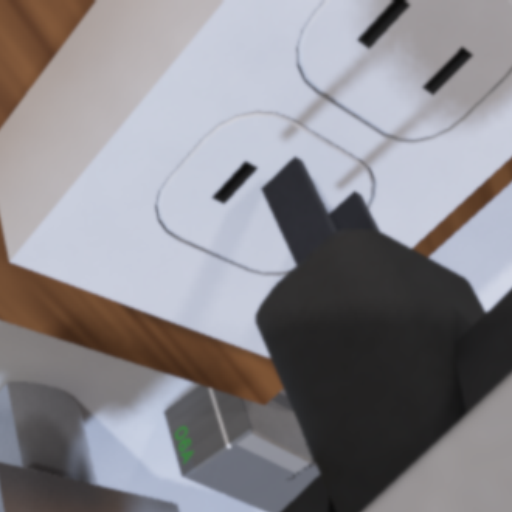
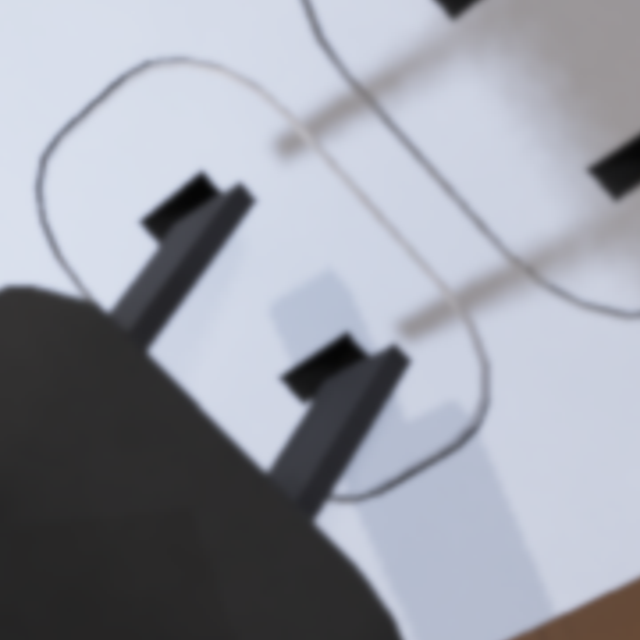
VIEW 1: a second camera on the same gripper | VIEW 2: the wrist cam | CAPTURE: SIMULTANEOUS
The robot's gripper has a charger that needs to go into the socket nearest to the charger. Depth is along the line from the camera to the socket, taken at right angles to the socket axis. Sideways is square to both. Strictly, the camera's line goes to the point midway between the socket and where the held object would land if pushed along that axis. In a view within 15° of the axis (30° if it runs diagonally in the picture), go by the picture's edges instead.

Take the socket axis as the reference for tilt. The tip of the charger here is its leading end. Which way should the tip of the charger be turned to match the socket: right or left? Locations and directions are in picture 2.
Right
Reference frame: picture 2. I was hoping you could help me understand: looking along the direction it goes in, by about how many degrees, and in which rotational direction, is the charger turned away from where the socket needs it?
3.1° clockwise
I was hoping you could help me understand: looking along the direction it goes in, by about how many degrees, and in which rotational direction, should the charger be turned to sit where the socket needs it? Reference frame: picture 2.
3.1° counterclockwise
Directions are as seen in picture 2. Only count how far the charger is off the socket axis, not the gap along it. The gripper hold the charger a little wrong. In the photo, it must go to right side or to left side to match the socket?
Left side
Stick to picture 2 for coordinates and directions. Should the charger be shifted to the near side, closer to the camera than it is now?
No
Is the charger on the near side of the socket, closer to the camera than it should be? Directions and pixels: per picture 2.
Yes
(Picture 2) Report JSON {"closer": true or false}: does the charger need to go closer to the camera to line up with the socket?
{"closer": false}
